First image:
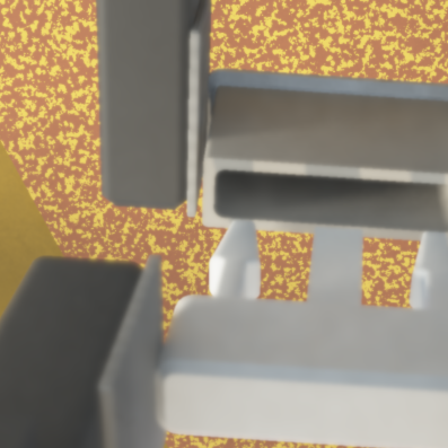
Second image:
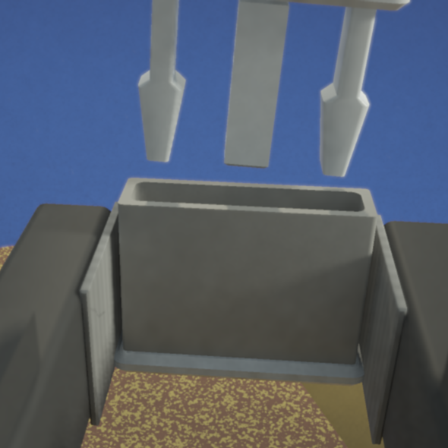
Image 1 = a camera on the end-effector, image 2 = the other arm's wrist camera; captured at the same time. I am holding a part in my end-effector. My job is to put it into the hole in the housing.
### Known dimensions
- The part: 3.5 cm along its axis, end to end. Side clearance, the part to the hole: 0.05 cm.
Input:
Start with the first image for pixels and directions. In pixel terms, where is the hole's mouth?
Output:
(336, 201)

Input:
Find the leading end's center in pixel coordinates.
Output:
(337, 247)

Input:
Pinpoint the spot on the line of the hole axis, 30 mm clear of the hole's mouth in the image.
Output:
(342, 347)

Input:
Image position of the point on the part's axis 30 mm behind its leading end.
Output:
(328, 383)

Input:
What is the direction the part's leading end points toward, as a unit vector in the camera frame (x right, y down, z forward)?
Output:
[0.08, -0.55, 0.83]

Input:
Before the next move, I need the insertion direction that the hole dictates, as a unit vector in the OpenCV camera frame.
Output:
[0.03, -0.61, 0.79]

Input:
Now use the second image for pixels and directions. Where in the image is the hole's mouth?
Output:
(247, 196)

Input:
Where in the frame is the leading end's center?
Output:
(245, 160)

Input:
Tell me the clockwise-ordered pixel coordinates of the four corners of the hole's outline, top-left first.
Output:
(136, 181), (360, 192), (366, 212), (129, 200)

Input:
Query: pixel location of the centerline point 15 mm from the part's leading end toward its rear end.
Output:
(258, 43)

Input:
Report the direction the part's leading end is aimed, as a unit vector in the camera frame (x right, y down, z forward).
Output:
[-0.07, 0.84, 0.54]

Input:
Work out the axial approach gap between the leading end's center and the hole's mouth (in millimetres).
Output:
3 mm

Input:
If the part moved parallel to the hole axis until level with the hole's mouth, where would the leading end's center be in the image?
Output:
(244, 183)

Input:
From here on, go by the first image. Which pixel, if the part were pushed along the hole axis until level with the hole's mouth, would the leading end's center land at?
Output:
(337, 233)

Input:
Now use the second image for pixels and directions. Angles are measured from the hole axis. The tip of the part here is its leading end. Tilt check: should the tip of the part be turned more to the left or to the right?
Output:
right

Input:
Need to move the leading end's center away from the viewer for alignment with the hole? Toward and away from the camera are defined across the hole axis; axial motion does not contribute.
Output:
No

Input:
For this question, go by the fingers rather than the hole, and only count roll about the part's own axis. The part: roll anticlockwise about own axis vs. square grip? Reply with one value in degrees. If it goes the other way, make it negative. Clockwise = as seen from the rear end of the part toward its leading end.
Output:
0

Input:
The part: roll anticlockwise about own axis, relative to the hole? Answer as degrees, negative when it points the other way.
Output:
2

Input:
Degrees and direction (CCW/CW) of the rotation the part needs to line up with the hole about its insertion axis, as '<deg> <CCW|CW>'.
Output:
2 CW

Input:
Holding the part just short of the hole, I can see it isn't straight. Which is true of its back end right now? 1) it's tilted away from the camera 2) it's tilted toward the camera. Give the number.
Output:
2

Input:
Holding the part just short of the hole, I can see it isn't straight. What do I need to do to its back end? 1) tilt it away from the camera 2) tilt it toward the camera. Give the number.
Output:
1

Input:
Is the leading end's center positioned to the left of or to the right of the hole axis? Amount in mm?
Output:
0 mm

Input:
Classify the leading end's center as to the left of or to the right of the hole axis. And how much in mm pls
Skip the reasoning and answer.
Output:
0 mm
